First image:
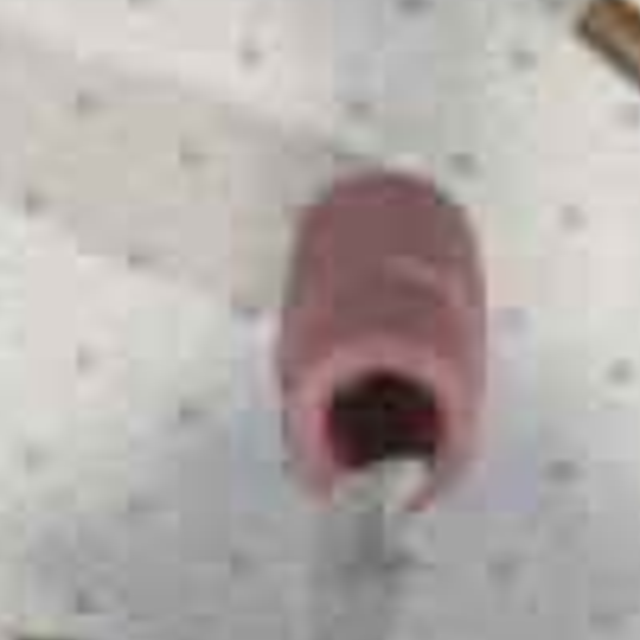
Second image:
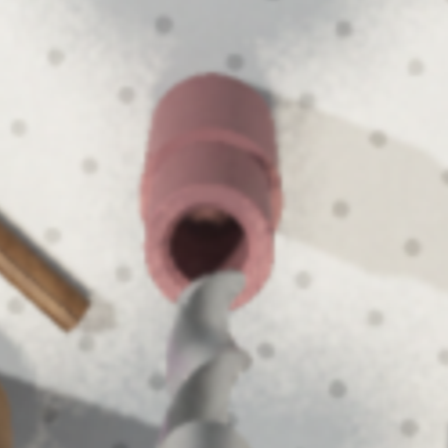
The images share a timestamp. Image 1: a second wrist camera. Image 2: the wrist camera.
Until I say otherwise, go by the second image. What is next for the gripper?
It's lined up and straight, so guide it straight in.
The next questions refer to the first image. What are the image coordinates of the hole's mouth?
[380, 429]
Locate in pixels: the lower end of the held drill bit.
[374, 489]
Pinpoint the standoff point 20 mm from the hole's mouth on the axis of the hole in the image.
[378, 497]
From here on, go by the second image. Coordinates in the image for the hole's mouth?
[209, 250]
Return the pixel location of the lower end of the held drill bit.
[210, 293]
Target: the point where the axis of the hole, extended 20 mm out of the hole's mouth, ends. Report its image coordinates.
[207, 297]
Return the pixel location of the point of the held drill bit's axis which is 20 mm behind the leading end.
[209, 349]
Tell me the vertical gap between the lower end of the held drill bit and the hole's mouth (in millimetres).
18.1 mm
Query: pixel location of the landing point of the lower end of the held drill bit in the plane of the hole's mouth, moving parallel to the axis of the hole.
[211, 250]
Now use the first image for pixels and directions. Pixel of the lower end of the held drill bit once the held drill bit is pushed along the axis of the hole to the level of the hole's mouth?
[376, 428]
